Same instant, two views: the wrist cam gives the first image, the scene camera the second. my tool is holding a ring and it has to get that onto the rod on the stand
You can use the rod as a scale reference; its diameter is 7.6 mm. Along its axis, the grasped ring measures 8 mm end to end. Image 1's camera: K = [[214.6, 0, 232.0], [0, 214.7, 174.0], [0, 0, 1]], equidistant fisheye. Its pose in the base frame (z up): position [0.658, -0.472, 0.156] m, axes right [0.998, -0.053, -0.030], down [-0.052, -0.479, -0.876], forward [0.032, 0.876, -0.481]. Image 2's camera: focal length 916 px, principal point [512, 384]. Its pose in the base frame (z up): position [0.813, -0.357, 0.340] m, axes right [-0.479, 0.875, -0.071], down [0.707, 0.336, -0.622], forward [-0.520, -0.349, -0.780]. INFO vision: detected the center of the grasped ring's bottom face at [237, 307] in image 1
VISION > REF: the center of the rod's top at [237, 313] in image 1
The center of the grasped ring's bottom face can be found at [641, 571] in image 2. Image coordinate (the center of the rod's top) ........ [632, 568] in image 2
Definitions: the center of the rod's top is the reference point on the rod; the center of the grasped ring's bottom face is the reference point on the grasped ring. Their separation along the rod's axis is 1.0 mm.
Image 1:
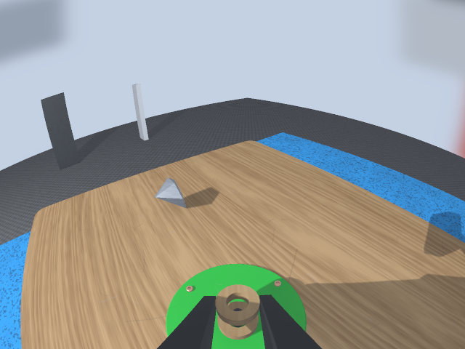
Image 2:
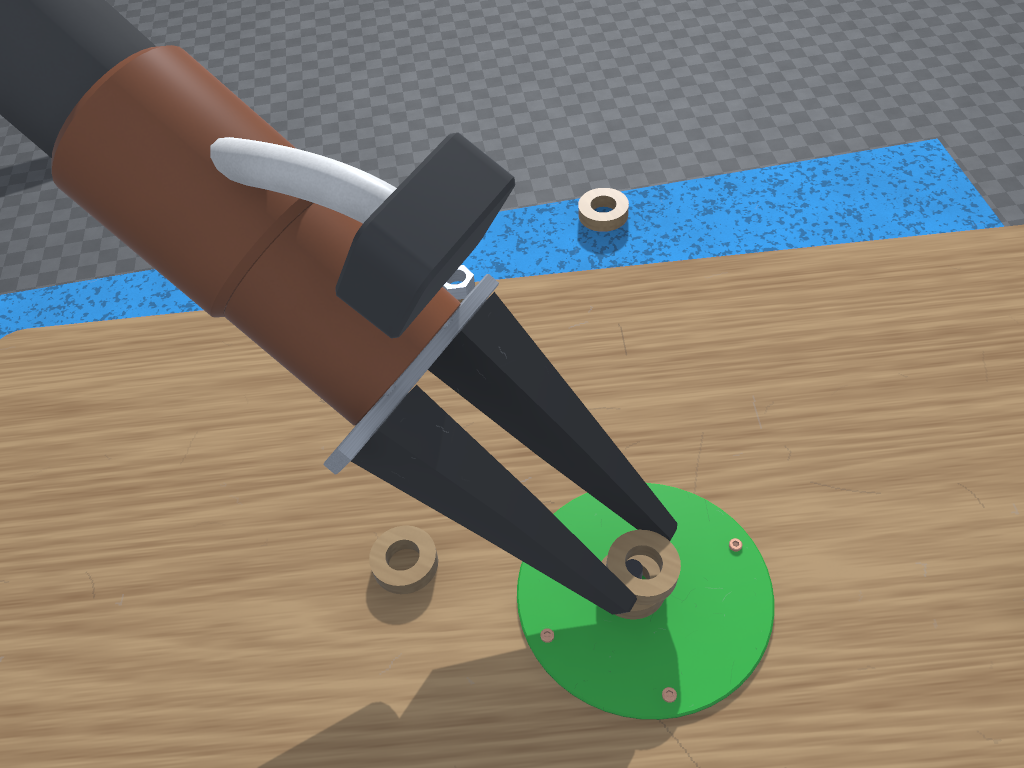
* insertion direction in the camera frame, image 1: [0.03, 0.88, 0.48]
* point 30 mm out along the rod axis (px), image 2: [635, 528]
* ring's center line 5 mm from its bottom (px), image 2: [643, 565]
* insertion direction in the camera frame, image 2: [0.07, 0.62, 0.78]
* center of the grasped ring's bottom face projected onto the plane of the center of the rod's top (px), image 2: [641, 572]
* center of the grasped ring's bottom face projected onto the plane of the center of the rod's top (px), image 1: [237, 308]
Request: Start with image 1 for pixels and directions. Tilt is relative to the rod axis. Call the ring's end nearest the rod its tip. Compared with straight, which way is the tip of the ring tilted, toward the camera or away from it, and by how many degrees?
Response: Toward the camera, 4°
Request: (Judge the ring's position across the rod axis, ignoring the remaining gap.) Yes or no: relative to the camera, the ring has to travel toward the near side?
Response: Yes
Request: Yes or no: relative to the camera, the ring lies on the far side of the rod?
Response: Yes
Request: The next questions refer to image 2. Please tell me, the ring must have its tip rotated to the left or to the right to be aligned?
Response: To the right.
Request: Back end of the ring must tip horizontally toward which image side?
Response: Left
